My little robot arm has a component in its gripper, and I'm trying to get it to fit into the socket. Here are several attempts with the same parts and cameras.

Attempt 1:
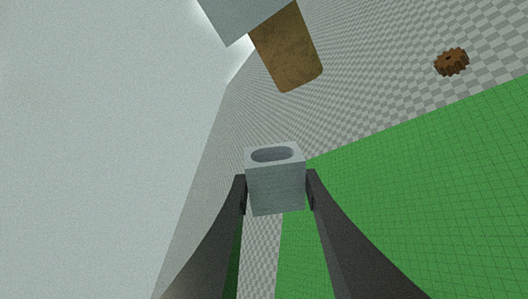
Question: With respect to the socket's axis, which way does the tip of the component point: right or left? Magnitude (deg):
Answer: right, 25°
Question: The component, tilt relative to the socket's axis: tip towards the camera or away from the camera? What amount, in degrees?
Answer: away, 5°

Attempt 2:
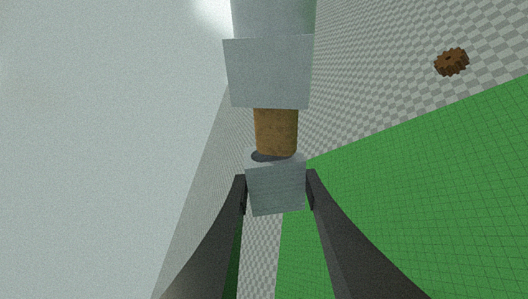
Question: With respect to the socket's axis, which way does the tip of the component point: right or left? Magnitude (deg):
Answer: left, 2°
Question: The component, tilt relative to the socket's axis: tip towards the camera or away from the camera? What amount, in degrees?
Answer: away, 1°

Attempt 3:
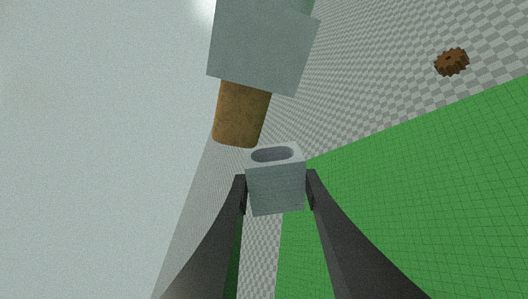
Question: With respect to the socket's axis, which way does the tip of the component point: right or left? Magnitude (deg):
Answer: left, 21°
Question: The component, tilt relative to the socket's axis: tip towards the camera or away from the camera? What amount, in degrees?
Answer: towards, 1°

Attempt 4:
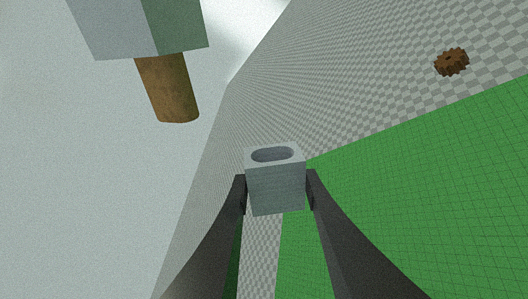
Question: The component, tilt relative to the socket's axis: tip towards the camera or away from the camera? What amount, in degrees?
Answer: away, 1°

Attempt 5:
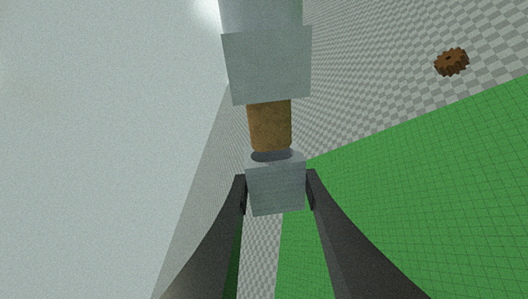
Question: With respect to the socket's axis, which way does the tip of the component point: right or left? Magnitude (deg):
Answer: 0°
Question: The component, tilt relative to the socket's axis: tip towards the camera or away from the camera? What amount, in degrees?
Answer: 0°

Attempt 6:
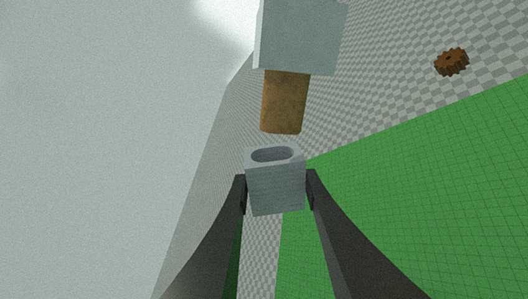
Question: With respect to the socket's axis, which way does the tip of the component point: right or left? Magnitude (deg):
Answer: left, 11°
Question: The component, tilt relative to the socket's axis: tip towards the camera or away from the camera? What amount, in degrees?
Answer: towards, 10°

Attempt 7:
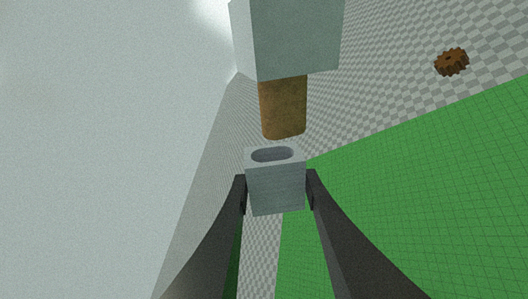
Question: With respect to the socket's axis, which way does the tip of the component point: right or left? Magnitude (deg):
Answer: 0°
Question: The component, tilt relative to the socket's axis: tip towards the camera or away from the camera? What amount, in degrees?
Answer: 0°

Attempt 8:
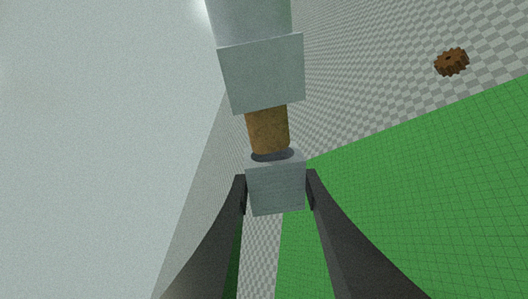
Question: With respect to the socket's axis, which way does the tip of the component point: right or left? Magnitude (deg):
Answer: right, 4°
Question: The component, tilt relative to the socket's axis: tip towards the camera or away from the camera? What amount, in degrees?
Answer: away, 3°
